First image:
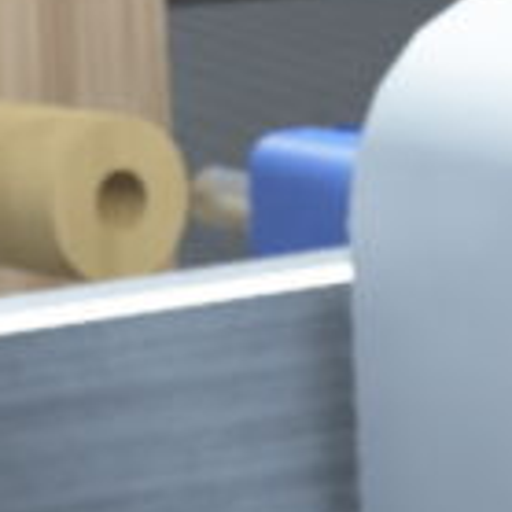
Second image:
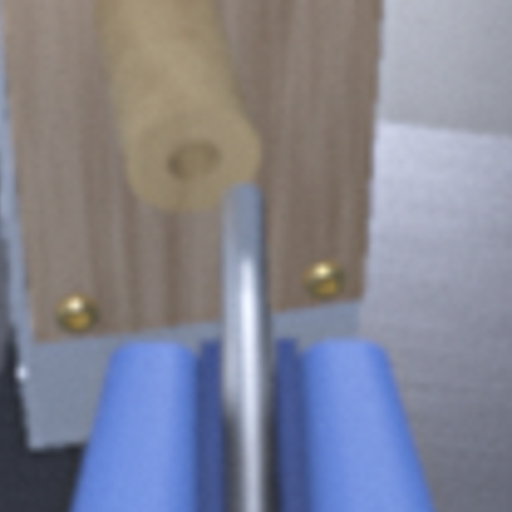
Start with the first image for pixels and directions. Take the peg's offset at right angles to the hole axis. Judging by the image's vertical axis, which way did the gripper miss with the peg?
Up
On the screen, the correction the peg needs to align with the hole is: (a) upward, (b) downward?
(b) downward
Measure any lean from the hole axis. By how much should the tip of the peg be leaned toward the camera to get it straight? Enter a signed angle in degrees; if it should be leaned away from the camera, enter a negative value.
10°
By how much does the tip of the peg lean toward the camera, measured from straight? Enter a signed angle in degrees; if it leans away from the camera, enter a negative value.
-10°
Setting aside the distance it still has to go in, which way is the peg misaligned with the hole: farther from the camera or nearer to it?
Farther
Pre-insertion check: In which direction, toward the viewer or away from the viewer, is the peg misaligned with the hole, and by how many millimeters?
Away from the viewer, 2.9 mm
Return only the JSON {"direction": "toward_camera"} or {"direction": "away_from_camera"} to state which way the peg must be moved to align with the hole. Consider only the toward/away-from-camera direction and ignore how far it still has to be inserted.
{"direction": "toward_camera"}
